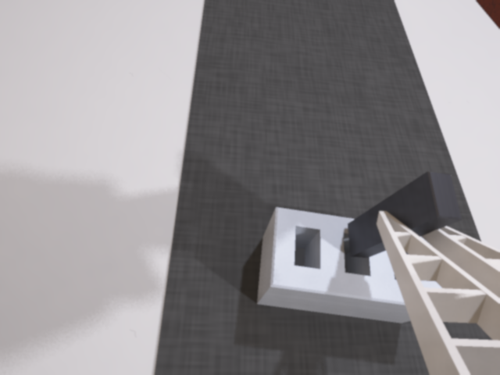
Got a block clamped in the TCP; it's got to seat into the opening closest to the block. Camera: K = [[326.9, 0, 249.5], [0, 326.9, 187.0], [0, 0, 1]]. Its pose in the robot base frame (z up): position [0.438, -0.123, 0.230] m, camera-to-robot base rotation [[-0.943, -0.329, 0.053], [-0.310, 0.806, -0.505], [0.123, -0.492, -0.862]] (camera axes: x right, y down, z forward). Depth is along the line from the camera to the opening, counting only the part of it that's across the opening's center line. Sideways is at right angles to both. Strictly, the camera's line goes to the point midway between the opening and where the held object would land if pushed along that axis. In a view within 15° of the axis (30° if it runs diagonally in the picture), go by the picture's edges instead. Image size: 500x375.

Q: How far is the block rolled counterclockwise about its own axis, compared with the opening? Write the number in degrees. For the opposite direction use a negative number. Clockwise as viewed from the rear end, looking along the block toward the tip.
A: +5

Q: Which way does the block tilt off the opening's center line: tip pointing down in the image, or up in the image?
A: up

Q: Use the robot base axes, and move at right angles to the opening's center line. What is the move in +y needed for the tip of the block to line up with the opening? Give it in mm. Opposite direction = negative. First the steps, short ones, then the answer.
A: Move down in the image ≈ 5.6 mm, along [-0.82, 0.57, 0.00]
Move away from the camera ≈ -5.3 mm, along [-0.57, -0.82, 0.00]
y: 5.6 × 0.57 + -5.3 × -0.82 = 7.5 mm
Answer: +7.5

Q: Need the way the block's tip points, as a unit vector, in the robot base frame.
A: [0.10, -0.07, -0.99]

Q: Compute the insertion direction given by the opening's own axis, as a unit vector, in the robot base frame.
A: [0.00, 0.00, -1.00]

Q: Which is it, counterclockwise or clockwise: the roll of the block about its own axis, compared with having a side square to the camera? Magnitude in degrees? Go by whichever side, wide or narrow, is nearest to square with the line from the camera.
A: clockwise, 29°

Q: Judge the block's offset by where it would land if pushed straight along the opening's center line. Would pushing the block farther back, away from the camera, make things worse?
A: Yes
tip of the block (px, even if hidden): [356, 240]
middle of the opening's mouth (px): [356, 253]
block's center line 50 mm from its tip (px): [409, 213]
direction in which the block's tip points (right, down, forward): [-0.19, 0.40, 0.90]
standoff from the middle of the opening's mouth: 1.4 mm
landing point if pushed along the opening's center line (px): [355, 241]
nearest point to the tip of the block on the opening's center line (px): [357, 253]
